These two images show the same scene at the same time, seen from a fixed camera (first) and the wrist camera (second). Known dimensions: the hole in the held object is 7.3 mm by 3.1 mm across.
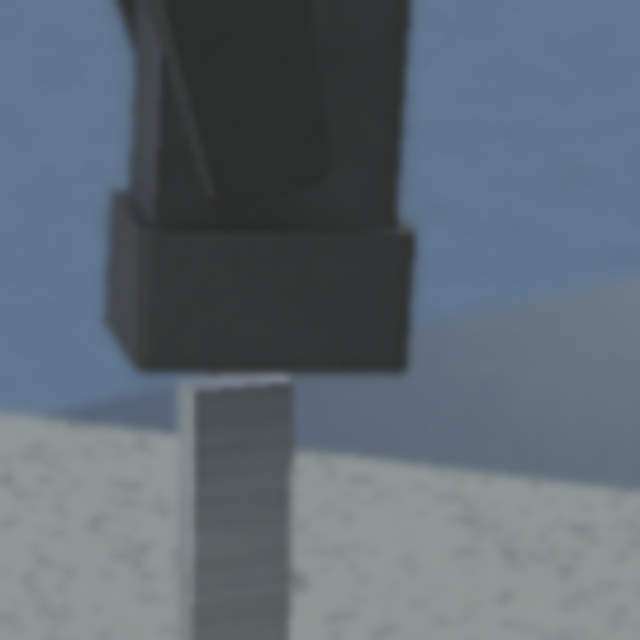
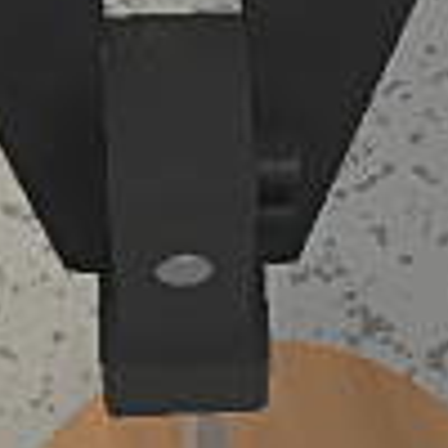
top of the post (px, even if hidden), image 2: x=199, y=325
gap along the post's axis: 2 mm

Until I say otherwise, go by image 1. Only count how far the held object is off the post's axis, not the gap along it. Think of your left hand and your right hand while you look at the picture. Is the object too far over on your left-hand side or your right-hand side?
It's too far over on the right-hand side.

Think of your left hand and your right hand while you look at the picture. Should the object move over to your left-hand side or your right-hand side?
It should move over to the left-hand side.
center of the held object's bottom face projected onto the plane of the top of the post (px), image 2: x=183, y=334
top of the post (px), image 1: x=236, y=380
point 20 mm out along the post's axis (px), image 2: x=195, y=193
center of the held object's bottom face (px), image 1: x=253, y=350

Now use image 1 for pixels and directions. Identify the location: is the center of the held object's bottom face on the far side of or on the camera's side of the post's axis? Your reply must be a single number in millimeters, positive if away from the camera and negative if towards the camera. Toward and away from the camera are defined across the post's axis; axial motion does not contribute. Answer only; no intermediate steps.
-1

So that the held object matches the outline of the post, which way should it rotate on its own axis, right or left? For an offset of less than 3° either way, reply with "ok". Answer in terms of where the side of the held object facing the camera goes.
right

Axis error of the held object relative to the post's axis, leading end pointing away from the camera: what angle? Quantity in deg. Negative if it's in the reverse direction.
-1

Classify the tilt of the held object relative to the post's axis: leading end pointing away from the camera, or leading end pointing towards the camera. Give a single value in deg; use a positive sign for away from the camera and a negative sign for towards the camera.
-1
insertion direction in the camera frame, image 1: [-0.02, 0.97, 0.25]
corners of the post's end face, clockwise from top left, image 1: x=178, y=380, x=276, y=370, x=293, y=380, x=194, y=390

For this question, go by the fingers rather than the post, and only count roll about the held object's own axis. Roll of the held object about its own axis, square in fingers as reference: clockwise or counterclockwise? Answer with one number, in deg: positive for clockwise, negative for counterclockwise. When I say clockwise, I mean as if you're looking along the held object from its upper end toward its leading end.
0
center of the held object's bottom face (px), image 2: x=182, y=320
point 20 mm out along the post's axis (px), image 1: x=239, y=67
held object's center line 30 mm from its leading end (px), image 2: x=178, y=121
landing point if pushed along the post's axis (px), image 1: x=252, y=385

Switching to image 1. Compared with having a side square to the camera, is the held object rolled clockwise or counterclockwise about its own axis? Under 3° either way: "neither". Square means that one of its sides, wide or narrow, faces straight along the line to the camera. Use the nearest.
counterclockwise
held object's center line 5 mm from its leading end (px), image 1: x=257, y=272

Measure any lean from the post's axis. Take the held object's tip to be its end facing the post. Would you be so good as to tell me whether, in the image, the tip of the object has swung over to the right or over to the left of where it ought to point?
It has swung 2° over to the left.

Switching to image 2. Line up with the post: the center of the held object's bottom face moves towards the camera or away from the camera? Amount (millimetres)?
away, 1 mm

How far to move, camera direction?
1 mm away from the camera.
